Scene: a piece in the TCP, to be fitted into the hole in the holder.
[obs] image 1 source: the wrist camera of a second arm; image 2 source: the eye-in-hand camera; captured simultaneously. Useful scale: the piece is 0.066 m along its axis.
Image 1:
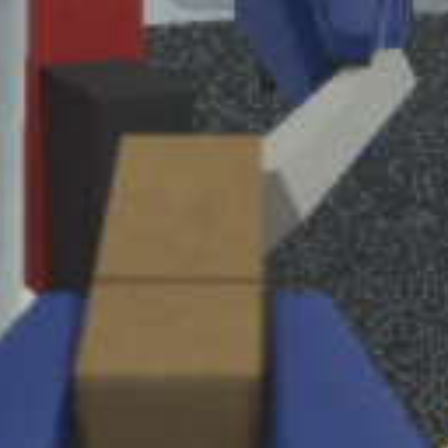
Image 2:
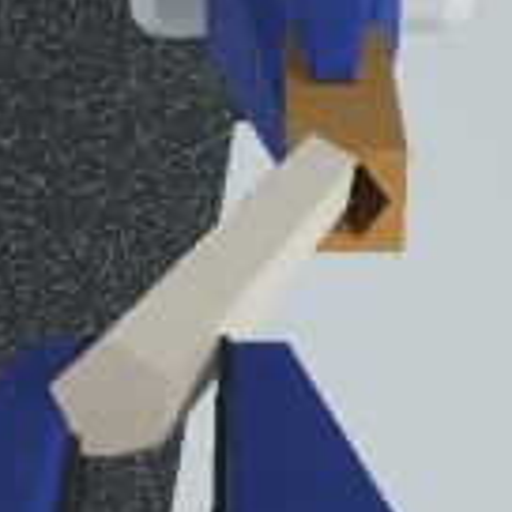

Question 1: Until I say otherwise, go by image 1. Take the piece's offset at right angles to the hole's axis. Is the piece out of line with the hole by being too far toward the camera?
No
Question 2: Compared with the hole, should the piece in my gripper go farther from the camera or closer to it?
It should go closer to the camera.
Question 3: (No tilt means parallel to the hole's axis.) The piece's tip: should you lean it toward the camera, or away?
away
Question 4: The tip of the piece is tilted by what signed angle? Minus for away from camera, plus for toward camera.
+12°
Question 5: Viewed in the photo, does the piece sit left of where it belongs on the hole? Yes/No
No
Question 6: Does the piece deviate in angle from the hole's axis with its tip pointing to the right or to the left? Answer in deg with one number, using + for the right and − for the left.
-13
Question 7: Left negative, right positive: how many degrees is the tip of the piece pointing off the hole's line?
-13°
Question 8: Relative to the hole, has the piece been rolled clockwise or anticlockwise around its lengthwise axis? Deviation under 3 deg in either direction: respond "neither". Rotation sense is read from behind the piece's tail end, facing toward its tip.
anticlockwise
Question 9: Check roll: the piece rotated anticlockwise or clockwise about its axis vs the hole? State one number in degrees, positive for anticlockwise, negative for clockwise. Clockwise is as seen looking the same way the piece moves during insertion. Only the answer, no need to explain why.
+27
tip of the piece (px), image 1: (256, 209)
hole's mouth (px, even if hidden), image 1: (194, 200)
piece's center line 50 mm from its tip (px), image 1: (361, 100)
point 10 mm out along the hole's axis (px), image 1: (199, 147)
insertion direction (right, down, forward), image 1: [0.00, 0.49, -0.87]
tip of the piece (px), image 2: (317, 175)
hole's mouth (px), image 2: (347, 202)
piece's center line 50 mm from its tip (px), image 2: (183, 324)
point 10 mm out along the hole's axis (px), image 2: (352, 249)
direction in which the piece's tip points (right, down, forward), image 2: [0.24, -0.31, 0.92]
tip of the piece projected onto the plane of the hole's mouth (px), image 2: (316, 156)
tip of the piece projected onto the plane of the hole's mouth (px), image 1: (255, 234)
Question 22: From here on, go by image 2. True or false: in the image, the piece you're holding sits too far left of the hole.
True
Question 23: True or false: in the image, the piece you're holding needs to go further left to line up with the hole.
False
